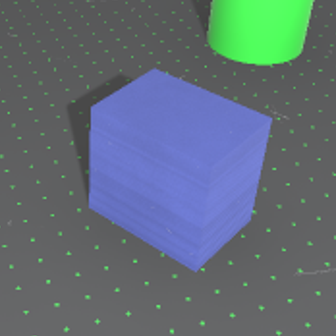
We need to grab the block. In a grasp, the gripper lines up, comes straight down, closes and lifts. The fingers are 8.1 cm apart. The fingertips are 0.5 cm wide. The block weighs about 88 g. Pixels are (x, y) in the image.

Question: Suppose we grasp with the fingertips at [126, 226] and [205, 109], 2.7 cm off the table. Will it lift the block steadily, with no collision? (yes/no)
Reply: yes
